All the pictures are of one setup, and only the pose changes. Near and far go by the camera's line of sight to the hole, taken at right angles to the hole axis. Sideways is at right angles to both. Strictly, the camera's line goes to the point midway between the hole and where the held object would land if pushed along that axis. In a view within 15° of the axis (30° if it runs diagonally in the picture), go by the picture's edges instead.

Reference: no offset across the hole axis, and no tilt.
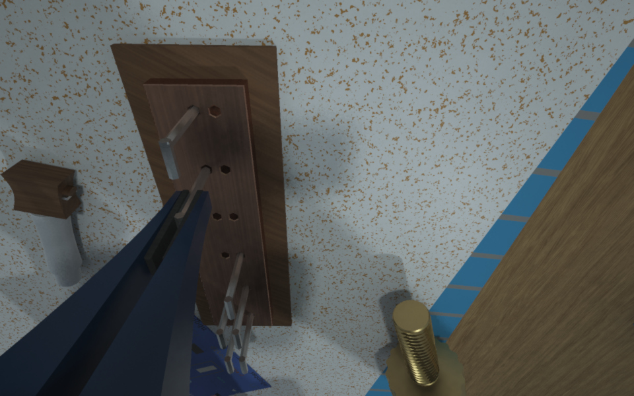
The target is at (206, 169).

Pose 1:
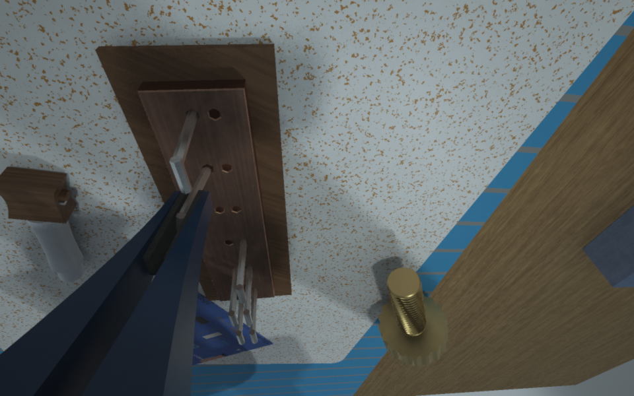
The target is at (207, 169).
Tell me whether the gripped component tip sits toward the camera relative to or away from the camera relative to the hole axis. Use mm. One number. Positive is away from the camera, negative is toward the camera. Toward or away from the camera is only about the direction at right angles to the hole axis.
+0.3
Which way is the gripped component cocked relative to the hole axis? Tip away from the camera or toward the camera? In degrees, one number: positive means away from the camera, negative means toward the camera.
+7
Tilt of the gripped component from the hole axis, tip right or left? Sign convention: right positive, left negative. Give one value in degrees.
+8

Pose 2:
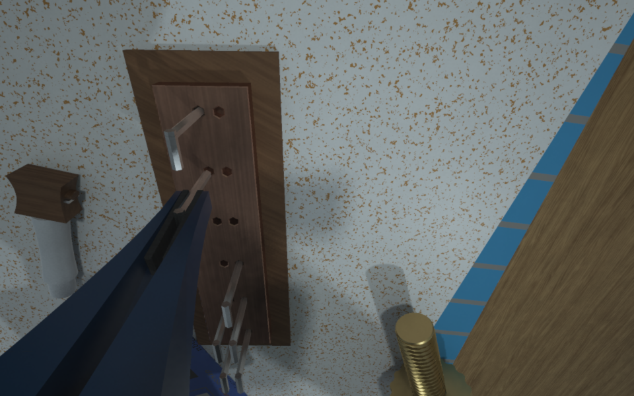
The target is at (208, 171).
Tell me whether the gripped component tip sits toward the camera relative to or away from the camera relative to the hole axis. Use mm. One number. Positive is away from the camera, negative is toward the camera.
0.0
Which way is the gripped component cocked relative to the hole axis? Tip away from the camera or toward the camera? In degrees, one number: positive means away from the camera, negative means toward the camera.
0

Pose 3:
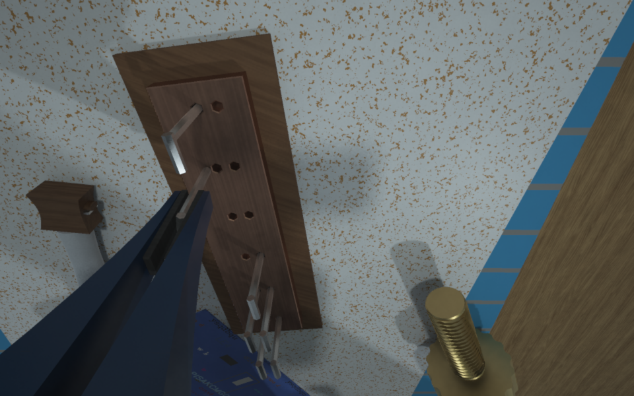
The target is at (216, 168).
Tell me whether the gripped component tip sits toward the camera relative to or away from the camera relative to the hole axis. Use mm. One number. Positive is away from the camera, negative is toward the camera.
+2.5
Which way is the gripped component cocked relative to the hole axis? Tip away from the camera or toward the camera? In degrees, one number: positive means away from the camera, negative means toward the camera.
-2
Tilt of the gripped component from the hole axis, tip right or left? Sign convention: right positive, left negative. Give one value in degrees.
-1

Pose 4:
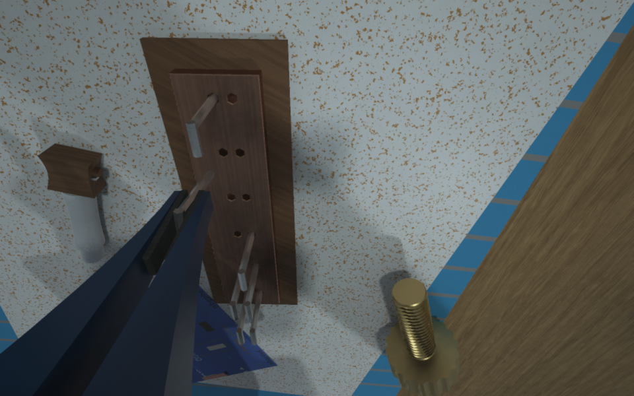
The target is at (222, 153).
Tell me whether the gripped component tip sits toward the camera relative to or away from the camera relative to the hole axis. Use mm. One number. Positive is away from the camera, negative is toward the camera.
+1.2
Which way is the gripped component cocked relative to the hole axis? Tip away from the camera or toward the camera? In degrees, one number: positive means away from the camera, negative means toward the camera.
+5
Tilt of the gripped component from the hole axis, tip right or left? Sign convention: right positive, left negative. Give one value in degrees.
+5

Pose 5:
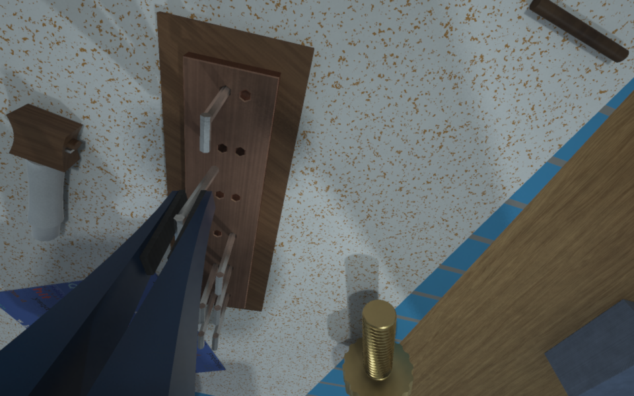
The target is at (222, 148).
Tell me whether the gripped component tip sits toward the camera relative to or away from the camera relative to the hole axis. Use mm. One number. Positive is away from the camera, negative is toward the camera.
+3.5
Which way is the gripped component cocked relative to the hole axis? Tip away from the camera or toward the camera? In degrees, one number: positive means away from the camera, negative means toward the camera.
-7
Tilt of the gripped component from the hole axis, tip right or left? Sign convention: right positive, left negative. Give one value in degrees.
+5

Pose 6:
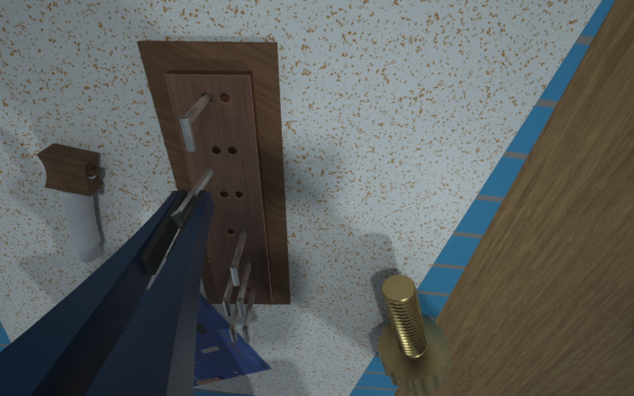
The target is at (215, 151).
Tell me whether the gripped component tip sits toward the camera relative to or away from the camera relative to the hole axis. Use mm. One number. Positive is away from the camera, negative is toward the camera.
-3.4
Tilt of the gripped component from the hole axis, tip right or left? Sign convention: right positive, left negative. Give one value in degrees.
+4

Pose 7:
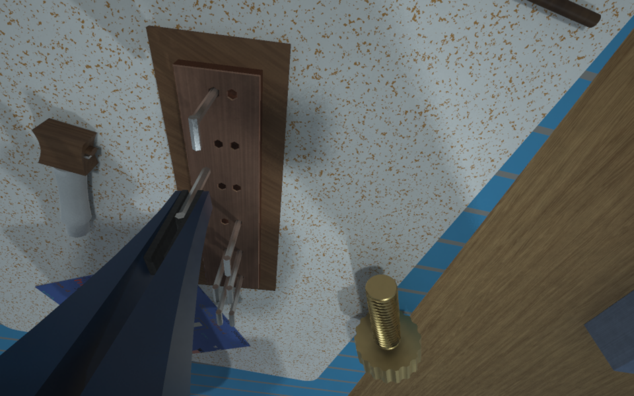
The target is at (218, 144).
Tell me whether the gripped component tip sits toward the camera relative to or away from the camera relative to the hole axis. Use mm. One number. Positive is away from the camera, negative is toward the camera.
-2.3
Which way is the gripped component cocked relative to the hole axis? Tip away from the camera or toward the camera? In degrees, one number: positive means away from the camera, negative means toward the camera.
+3
